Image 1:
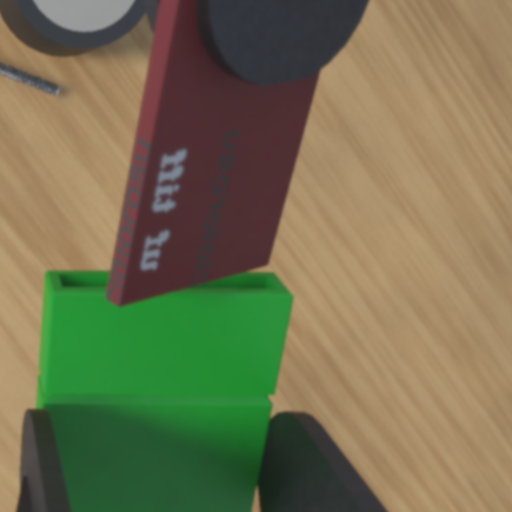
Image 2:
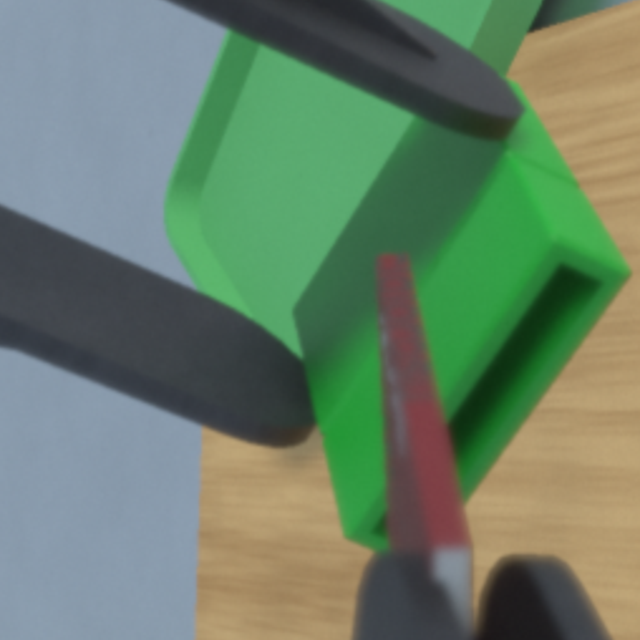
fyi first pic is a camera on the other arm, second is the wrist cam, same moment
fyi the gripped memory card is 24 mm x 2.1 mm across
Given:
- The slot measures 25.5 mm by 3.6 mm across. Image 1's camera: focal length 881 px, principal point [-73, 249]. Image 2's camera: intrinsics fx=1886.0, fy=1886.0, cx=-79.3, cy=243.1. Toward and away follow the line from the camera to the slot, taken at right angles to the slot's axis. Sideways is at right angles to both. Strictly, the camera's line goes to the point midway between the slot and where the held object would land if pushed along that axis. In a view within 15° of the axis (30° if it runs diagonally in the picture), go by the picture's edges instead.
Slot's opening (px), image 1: [166, 281]
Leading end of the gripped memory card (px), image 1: [190, 282]
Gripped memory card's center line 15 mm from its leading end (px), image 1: [220, 153]
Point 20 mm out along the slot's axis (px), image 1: [187, 119]
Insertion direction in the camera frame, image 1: [-0.01, 0.91, 0.41]
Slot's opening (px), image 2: [482, 412]
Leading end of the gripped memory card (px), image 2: [396, 401]
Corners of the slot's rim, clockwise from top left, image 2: [560, 261], [604, 282], [411, 551], [370, 532]
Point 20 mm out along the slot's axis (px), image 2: [545, 574]
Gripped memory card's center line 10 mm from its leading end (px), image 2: [412, 485]
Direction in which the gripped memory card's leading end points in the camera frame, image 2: [0.12, -0.48, 0.87]
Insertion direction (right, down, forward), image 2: [0.07, -0.43, 0.90]
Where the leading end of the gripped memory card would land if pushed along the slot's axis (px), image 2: [389, 376]
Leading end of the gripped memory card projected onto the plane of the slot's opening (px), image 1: [186, 310]
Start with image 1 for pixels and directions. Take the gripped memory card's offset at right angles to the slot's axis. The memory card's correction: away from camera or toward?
Away from the camera.
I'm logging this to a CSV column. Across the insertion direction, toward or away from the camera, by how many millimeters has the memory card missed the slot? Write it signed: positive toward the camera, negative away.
7.0
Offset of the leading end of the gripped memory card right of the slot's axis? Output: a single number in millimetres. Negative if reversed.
2.7
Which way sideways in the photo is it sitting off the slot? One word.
right
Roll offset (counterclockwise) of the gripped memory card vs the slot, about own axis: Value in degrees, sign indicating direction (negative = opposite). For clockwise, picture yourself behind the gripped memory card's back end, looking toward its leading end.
33
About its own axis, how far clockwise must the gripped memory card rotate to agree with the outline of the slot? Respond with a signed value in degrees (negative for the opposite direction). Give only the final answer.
33
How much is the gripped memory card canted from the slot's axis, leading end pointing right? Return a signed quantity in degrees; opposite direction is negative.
-4
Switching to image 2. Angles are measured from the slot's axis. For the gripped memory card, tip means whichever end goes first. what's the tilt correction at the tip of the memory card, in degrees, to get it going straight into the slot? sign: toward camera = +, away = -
-2°
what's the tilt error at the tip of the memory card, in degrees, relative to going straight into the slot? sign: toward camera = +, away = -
+2°
